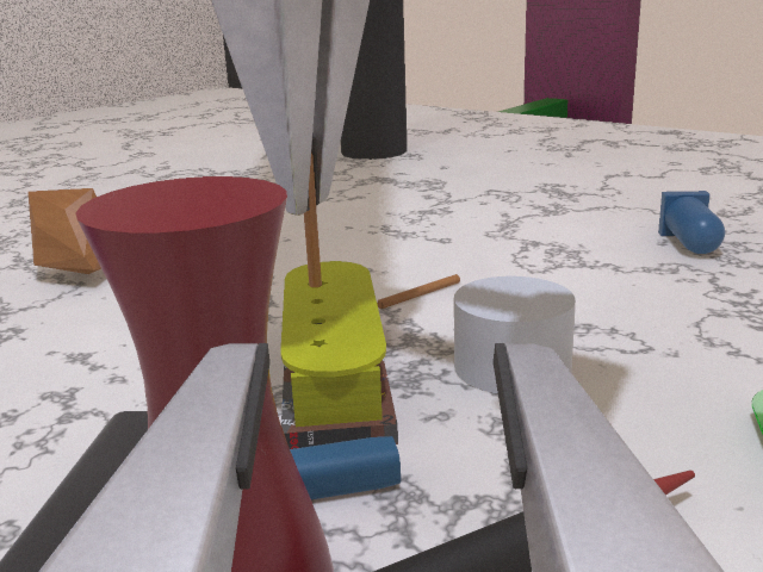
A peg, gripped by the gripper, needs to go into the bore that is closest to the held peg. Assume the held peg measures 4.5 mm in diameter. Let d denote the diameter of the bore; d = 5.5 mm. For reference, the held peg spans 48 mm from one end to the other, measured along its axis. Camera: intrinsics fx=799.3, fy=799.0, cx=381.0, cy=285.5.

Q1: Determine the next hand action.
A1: Shift the peg 3.5 mm nearer to the camera. Then push it straight in.
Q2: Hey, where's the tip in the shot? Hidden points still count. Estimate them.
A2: (315, 285)
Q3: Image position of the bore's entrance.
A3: (318, 321)
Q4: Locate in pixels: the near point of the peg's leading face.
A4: (315, 288)
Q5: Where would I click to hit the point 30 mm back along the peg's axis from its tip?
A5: (309, 205)
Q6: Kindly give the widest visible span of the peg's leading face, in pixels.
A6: 13 px
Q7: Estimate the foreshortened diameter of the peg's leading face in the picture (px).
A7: 5 px
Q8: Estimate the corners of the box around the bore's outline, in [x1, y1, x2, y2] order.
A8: [310, 317, 325, 324]
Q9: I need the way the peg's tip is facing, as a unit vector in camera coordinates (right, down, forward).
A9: [0.04, 0.93, 0.37]
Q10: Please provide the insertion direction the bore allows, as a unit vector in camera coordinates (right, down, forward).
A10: [0.04, 0.93, 0.37]
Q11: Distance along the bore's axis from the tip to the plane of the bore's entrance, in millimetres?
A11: 12.2 mm
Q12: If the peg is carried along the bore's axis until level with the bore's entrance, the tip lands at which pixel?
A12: (317, 317)
